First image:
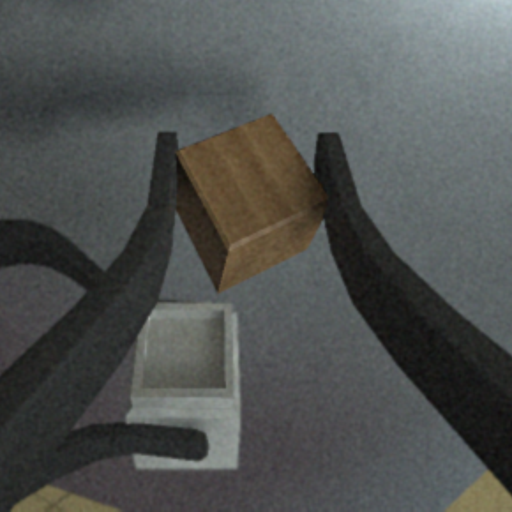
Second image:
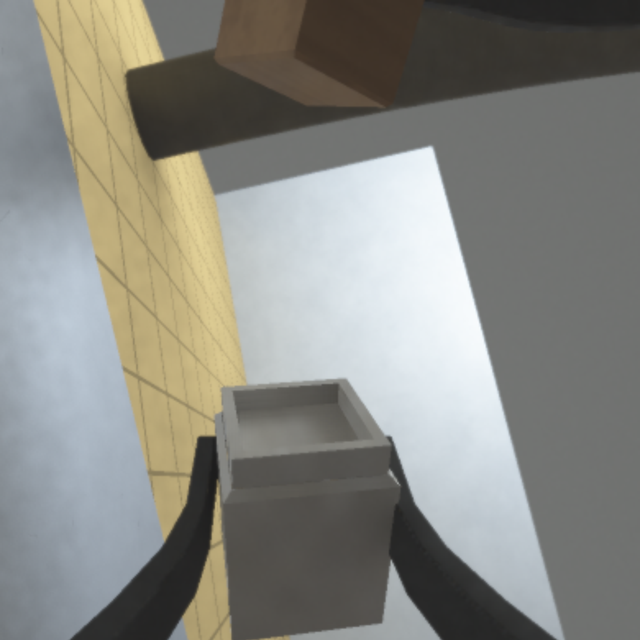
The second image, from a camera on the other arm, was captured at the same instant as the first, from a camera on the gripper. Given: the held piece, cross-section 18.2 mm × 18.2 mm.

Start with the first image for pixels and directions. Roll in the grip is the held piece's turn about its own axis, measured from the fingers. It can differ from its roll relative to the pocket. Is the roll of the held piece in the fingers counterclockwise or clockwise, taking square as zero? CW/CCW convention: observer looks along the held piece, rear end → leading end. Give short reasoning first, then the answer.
Across its leading end, its midline runs from (196, 247) to (277, 209)
Square in the fingers, that would run from (192, 226) to (284, 229)
So it's rolled about 27° counterclockwise
Answer: Counterclockwise
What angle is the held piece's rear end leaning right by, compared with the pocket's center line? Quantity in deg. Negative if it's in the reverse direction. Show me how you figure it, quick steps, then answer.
Leading end at (238, 227)
20 mm back along its center line: (252, 174)
If it were straight, that would be at (242, 147)
The difference has a component of 8.6 px right
At about 6.27 px/mm, that's 8.6 / 6.27 = 1.4 mm
Its rear end leans asin(1.4 / 20) = 4° that way, so its leading end points left
Answer: +4
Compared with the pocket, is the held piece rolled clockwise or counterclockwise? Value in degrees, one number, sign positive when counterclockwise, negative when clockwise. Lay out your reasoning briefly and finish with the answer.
Across its leading end, its midline runs from (196, 247) to (277, 209)
Matched to the pocket, that would run from (192, 225) to (284, 229)
So it's rolled about 28° counterclockwise
Answer: +28
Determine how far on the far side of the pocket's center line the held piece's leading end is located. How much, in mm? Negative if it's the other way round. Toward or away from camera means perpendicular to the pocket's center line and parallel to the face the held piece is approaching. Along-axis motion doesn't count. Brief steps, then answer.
The first image: leading end at (238, 227), pocket at (184, 346)
The second image: leading end at (301, 85), pocket at (296, 412)
Let g be the gap along the axis, d the offset away from the first image's camera, and s the offset to the right in the first image
s ≈ 11.2 mm
In the first image it looks 19.0 mm out along the axis: 0.48 g + 0.88 d - 0.07 s = 19.0
In the second image it looks 45.5 mm out along the axis: 0.87 g - 0.11 d + 0.47 s = 45.5
Solving: g = 45.9 mm, d = -2.6 mm
Answer: -2.6
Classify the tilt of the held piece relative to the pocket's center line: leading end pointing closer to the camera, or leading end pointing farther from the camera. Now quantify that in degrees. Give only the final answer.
Farther, 16°
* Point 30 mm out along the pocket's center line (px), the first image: (180, 269)
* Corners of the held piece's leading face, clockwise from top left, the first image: (176, 207), (255, 173), (301, 249), (218, 290)
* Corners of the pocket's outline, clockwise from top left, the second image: (232, 390), (338, 383), (374, 439), (243, 450)
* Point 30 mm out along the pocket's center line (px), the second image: (300, 215)
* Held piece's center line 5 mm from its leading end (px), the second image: (311, 44)
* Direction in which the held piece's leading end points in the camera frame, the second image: [-0.25, 0.91, 0.34]
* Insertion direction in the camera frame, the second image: [0.02, 0.89, 0.45]
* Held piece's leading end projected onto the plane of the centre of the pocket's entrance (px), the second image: (296, 381)
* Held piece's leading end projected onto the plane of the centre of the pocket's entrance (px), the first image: (232, 356)
